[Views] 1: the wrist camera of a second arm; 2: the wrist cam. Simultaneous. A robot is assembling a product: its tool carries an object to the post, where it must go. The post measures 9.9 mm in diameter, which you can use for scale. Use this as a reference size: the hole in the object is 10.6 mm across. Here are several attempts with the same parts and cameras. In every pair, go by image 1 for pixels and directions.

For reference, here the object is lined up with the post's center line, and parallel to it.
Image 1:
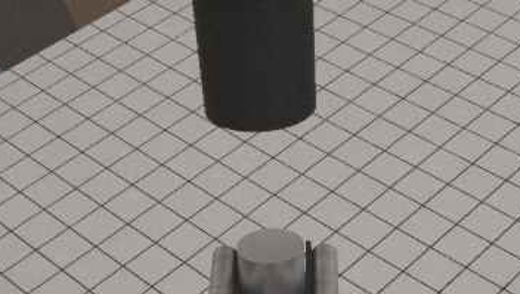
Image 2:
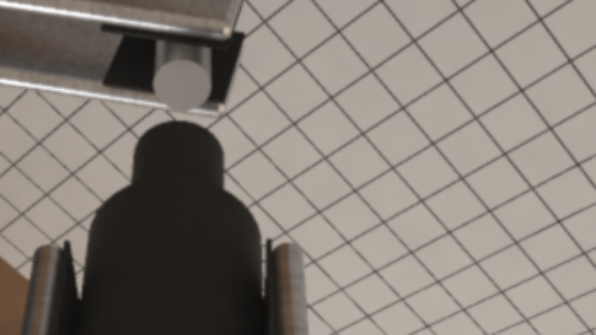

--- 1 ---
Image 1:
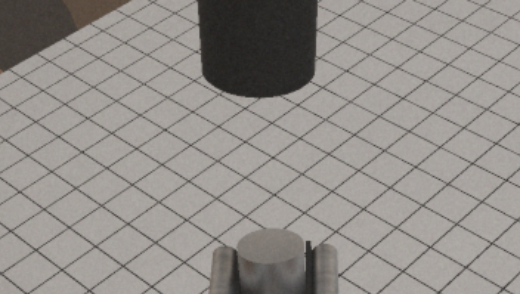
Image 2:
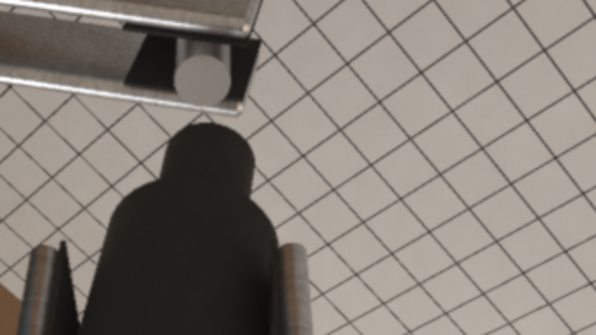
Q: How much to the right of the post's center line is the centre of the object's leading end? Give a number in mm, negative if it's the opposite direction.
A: 0.1
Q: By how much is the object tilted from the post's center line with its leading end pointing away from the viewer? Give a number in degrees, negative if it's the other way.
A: 6
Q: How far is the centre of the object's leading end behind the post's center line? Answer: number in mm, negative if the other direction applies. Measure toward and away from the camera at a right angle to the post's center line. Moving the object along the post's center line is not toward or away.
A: 1.6
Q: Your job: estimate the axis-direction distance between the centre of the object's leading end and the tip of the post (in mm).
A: 24.7 mm

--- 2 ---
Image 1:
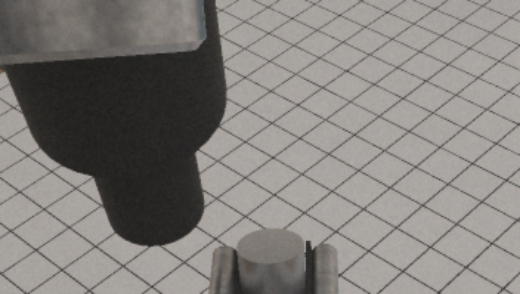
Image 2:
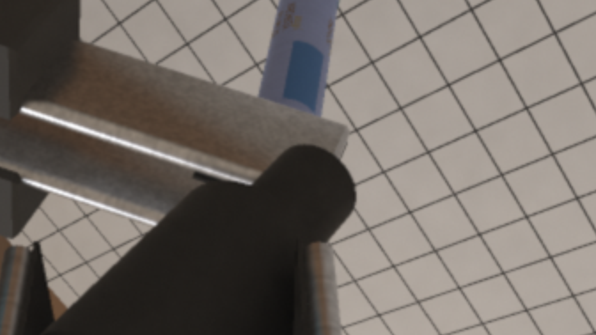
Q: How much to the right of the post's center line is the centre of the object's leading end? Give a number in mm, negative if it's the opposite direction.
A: -15.9
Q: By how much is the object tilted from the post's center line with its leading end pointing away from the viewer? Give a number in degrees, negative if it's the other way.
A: 22
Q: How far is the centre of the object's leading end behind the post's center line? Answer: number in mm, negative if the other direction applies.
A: 8.2
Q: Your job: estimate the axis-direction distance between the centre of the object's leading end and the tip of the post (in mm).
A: 3.5 mm

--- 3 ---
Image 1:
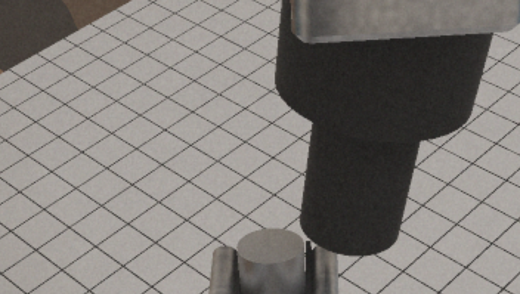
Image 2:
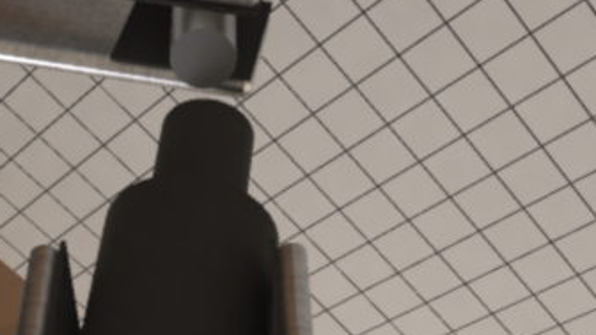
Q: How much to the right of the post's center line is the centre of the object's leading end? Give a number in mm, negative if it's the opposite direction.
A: 11.5
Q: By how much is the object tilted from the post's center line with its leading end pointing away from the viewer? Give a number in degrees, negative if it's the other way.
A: 6
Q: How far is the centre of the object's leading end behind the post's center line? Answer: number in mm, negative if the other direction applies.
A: 1.0
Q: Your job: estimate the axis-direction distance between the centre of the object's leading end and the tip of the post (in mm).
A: 2.0 mm
